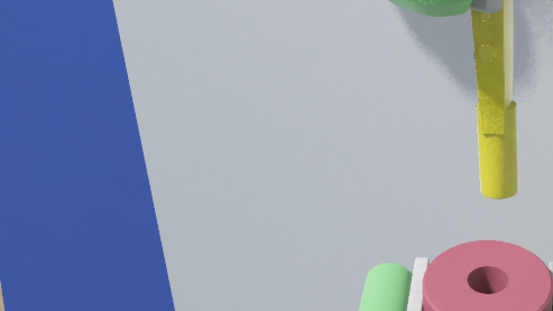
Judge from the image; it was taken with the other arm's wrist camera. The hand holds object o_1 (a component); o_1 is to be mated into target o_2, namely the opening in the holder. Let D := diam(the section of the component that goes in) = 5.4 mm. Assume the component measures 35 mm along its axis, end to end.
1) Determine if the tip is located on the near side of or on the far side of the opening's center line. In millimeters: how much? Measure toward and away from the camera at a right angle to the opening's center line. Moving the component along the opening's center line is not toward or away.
Far side, 3 mm
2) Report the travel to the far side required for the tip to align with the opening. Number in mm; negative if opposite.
-3
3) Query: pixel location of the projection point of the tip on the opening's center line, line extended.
(488, 205)
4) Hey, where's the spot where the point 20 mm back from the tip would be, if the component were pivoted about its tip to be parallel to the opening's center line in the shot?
(502, 61)
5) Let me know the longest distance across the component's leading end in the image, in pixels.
38 px
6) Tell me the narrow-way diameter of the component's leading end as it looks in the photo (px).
16 px
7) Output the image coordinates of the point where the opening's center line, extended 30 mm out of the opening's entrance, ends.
(490, 98)
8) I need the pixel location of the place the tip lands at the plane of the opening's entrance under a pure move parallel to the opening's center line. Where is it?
(497, 264)
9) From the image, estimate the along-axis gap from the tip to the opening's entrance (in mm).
13 mm
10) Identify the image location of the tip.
(499, 191)
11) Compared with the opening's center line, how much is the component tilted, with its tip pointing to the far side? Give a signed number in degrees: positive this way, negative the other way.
-10
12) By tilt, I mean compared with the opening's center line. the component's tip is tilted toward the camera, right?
yes
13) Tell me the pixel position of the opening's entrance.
(487, 279)
